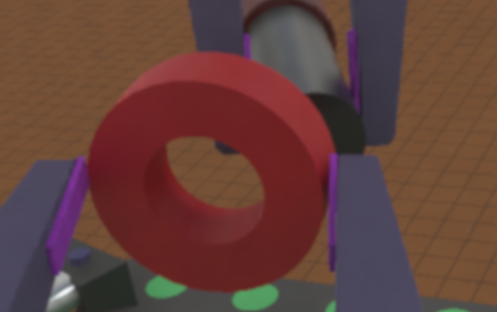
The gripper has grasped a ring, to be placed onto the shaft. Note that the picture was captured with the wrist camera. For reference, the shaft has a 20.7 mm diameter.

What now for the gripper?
Swing the ring's tail end 19 degrees right and 2 degrees towards the camera, pivoting on its leading end. Shift the ring 17 mm right and 4 mm away from the camera. Then push it straight on.
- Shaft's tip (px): [312, 142]
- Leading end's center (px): [223, 157]
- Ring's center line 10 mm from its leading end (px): [207, 184]
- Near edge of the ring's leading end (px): [200, 51]
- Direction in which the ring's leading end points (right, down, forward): [0.17, -0.45, 0.88]
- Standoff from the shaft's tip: 7 mm
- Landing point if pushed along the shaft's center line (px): [222, 141]
